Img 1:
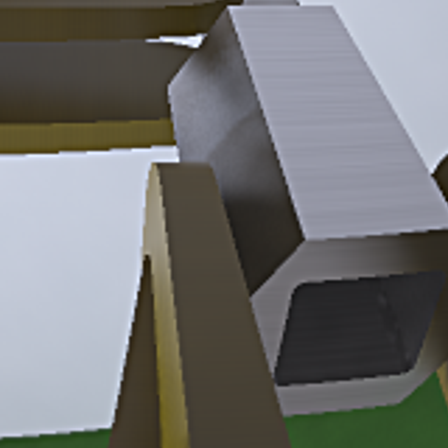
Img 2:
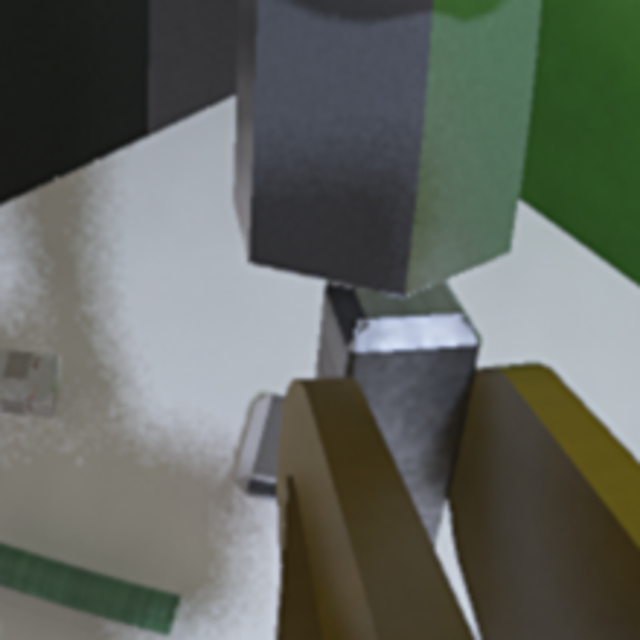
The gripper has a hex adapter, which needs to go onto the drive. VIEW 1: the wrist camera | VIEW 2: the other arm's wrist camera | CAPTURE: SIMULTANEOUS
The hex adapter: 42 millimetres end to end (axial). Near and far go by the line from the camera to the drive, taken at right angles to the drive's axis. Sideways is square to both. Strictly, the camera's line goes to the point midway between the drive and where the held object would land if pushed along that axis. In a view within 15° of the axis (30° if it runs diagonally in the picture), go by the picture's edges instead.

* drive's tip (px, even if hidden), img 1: (269, 86)
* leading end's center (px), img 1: (270, 85)
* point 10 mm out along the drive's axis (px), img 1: (282, 127)
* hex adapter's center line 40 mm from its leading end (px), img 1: (352, 315)
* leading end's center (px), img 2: (366, 229)
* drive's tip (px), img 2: (402, 293)
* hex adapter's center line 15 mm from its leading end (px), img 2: (379, 61)
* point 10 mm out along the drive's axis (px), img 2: (414, 194)
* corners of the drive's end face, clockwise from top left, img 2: (337, 269), (439, 265), (473, 318), (359, 325)
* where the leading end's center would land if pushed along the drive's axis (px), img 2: (358, 305)
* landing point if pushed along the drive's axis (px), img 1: (260, 56)
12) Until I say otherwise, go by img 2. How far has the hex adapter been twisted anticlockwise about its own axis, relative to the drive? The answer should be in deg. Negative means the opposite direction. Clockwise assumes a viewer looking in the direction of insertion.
0
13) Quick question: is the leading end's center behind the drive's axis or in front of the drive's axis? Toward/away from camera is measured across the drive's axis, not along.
in front
